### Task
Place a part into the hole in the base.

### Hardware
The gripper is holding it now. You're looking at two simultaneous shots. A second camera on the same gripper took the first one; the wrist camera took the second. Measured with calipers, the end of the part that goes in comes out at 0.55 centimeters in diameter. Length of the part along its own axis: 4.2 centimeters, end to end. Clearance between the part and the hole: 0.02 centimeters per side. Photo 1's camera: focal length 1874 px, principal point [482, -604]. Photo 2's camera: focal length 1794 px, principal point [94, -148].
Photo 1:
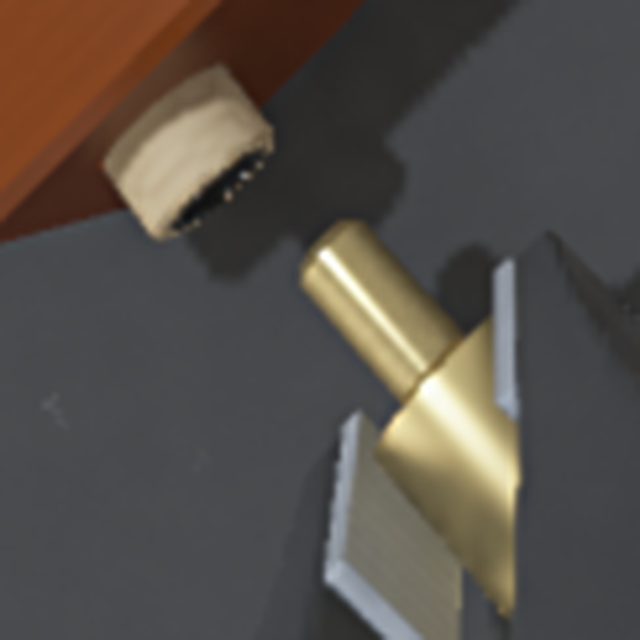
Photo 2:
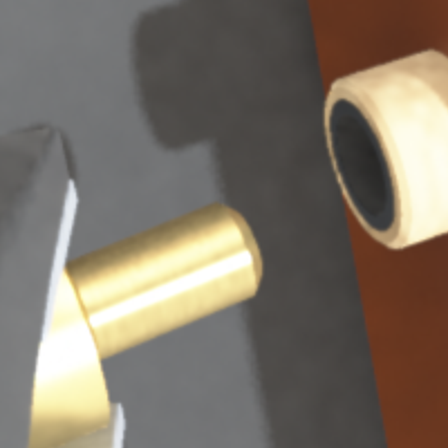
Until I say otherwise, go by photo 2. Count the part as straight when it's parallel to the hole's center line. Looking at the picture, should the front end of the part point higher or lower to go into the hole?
lower
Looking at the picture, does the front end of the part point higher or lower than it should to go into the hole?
higher
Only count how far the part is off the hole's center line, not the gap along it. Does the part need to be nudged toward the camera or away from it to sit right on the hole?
Toward it
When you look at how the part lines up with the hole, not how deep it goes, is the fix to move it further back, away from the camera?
No
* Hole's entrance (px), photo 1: [218, 189]
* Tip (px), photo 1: [323, 242]
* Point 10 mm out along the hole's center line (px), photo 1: [312, 317]
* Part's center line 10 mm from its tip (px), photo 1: [430, 365]
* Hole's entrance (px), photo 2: [361, 164]
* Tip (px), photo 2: [246, 243]
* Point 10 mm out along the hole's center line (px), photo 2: [197, 219]
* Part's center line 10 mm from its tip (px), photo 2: [81, 311]
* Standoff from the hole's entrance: 7.0 mm
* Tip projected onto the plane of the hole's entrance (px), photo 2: [359, 205]
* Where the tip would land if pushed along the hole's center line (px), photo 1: [257, 155]
